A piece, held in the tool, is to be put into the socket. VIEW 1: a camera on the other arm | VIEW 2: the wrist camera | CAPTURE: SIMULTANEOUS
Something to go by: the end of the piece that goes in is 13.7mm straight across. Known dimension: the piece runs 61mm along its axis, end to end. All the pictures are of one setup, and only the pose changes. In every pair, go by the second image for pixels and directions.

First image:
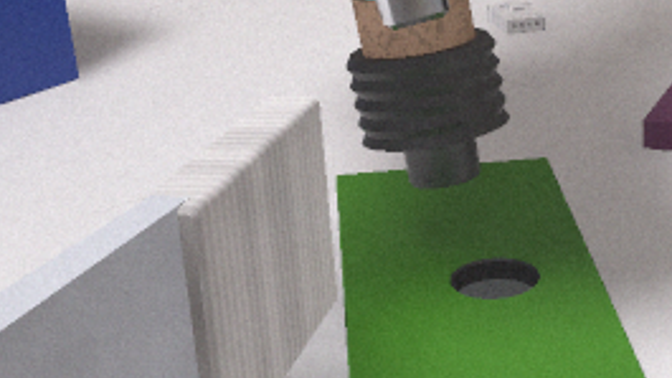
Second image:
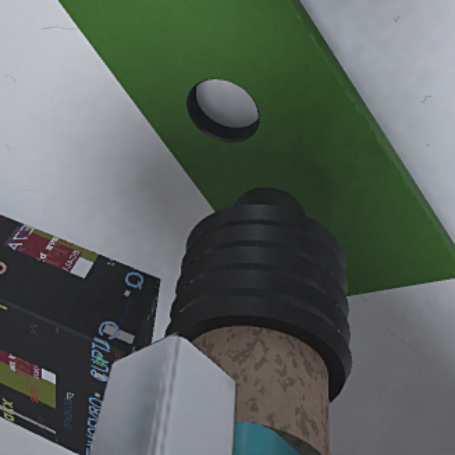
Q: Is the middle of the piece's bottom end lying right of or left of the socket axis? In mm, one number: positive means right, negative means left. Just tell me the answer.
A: 16
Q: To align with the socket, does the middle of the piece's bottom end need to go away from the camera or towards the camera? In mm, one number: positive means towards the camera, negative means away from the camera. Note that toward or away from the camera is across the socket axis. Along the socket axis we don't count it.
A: 5
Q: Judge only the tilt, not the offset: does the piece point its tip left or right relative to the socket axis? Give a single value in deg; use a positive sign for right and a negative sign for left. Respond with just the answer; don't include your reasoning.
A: -10
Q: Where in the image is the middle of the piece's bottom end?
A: (268, 211)
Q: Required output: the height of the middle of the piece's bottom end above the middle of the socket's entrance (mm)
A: 15 mm

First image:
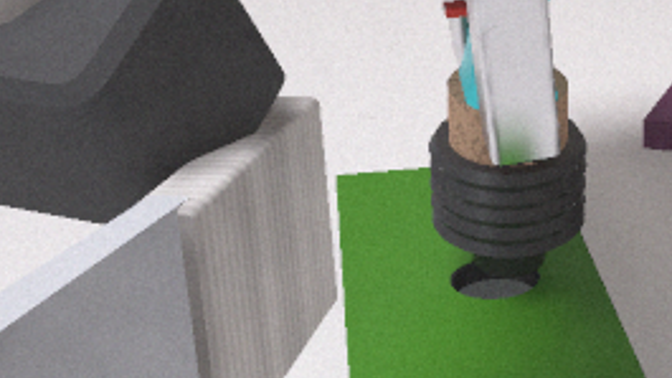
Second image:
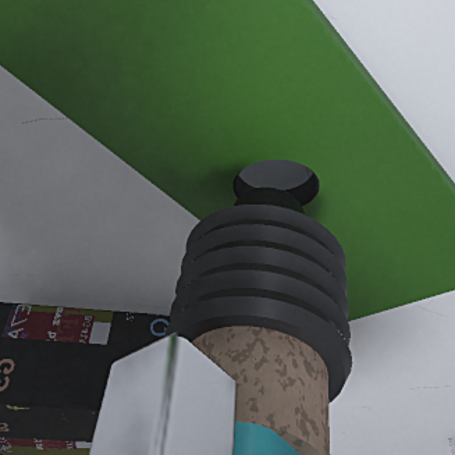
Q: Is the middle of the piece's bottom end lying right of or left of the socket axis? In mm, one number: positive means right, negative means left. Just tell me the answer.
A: -2
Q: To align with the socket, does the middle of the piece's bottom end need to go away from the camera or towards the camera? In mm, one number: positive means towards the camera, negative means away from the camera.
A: 3
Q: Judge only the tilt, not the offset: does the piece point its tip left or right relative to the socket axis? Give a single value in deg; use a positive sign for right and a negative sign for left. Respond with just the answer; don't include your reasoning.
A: 5
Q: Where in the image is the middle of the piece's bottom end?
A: (268, 211)
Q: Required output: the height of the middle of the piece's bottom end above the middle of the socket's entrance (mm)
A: 3 mm

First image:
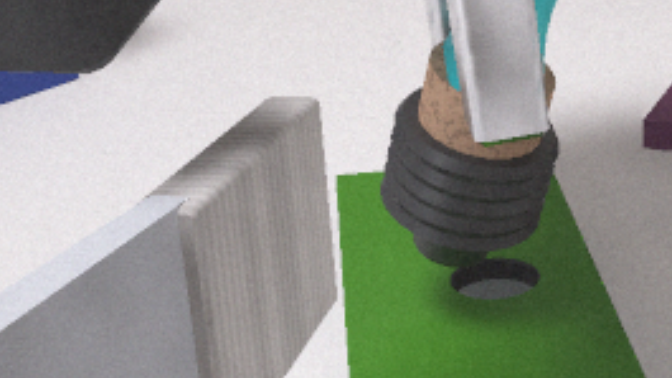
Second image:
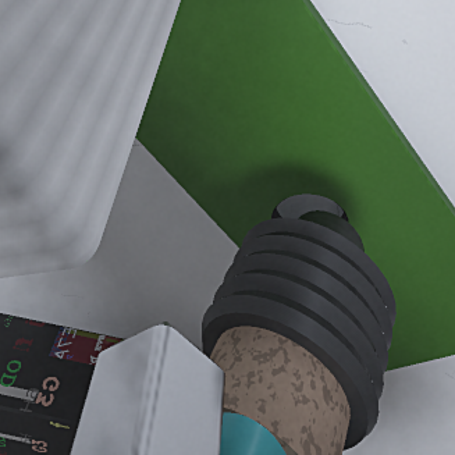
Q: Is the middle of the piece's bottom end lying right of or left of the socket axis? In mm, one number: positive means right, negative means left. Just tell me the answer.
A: 4
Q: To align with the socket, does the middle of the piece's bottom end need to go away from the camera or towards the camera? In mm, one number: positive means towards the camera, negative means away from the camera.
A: -10
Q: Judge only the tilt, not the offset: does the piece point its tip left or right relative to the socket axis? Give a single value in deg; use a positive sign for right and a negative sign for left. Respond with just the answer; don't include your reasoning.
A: 18
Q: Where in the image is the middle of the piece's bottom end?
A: (329, 238)
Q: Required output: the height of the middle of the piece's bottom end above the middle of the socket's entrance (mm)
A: 11 mm

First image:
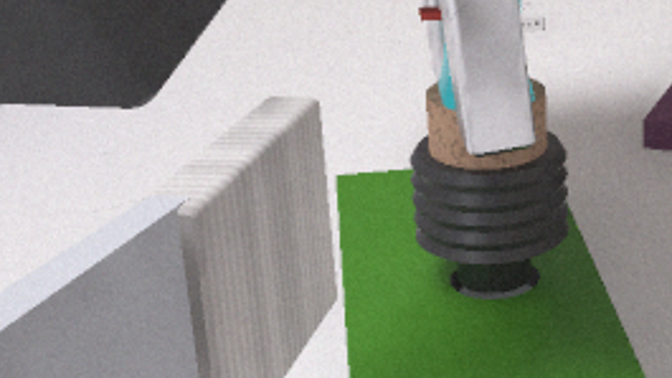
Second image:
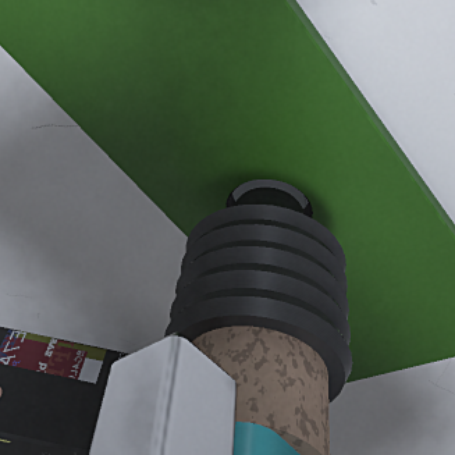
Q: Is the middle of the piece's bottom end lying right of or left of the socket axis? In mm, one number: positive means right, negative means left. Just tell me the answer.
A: 0
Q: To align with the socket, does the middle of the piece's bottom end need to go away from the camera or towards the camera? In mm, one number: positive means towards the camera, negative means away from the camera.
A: 0
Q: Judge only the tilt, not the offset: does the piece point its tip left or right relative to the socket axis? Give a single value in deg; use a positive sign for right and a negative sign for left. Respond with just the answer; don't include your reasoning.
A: 0
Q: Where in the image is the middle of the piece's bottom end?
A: (268, 211)
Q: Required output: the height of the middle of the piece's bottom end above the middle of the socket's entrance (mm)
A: 0 mm

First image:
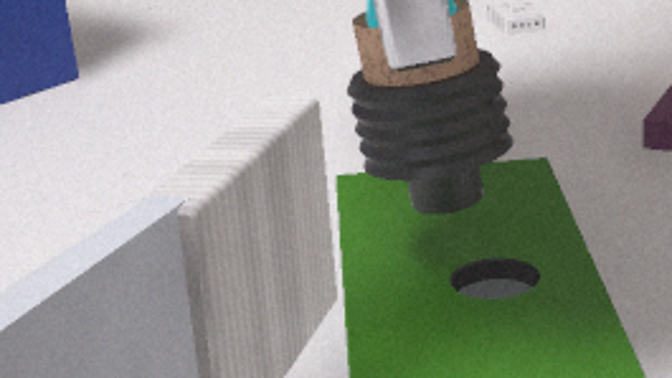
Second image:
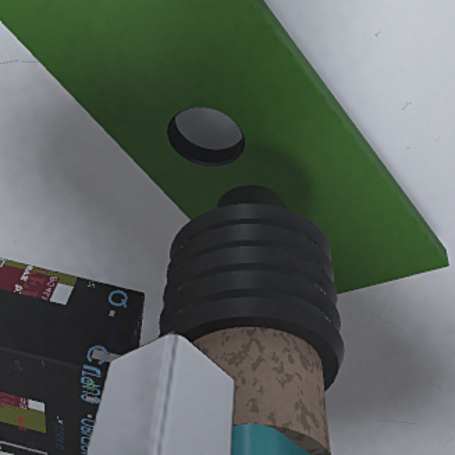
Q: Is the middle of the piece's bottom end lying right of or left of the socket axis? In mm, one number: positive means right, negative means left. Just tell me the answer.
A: 12
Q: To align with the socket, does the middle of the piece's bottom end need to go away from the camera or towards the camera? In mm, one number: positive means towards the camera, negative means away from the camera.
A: 2
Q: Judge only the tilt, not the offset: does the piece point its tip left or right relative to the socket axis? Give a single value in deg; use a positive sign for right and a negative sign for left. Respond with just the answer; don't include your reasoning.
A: -8
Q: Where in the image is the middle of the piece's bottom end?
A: (250, 209)
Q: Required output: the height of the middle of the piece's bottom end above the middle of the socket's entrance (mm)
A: 12 mm
